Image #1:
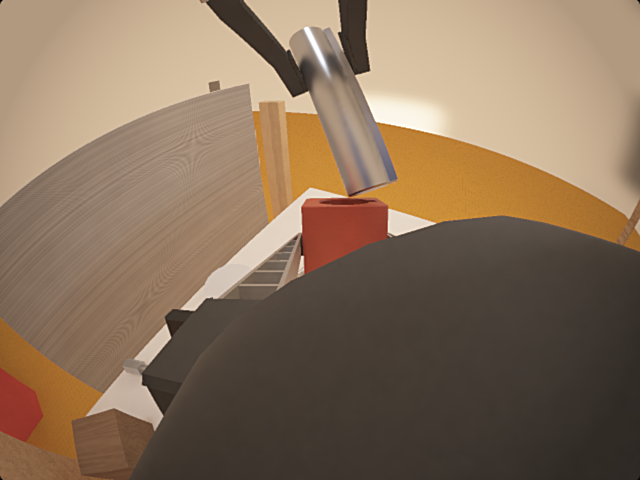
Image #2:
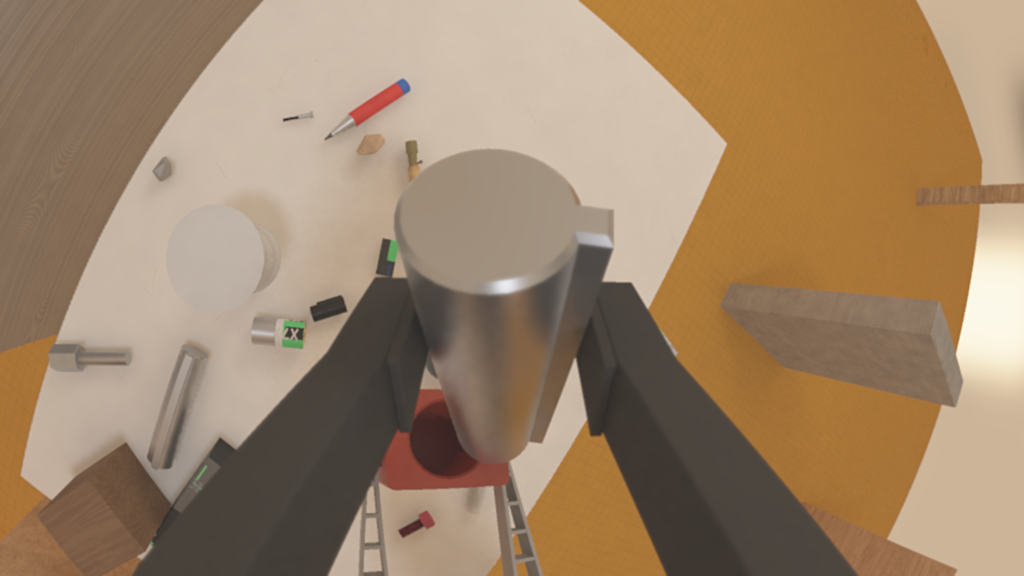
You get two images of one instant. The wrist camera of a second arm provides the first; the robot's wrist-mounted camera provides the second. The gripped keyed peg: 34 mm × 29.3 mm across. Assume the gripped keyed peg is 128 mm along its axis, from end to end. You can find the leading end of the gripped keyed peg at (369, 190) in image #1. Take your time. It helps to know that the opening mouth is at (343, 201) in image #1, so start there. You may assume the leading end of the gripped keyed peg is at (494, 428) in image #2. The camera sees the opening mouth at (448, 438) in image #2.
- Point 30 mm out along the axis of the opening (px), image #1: (342, 153)
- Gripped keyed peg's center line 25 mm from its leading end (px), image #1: (356, 154)
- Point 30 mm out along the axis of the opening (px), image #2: (467, 433)
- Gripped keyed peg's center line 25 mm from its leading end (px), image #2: (493, 410)
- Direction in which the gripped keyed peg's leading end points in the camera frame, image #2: [-0.03, 0.53, 0.85]
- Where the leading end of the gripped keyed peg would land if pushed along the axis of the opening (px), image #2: (489, 430)
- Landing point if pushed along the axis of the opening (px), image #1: (369, 200)
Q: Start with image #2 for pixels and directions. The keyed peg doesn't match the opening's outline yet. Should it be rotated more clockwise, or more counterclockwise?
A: It should be rotated more counterclockwise.
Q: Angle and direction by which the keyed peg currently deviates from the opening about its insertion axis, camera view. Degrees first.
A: 13° clockwise
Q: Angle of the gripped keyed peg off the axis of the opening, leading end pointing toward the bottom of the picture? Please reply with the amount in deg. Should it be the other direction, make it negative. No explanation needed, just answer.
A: +14
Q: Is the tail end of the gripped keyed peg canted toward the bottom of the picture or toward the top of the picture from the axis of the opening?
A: Up
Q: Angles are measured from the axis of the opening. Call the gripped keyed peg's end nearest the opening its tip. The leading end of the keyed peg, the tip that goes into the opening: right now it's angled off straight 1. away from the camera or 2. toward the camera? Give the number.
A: 1
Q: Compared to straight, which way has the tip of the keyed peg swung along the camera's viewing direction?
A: Away from the camera
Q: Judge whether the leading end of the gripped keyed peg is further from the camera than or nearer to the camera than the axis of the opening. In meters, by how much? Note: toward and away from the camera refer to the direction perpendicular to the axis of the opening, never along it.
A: 0.0175 m further
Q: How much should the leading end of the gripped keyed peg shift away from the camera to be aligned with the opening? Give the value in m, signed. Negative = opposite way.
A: -0.0175
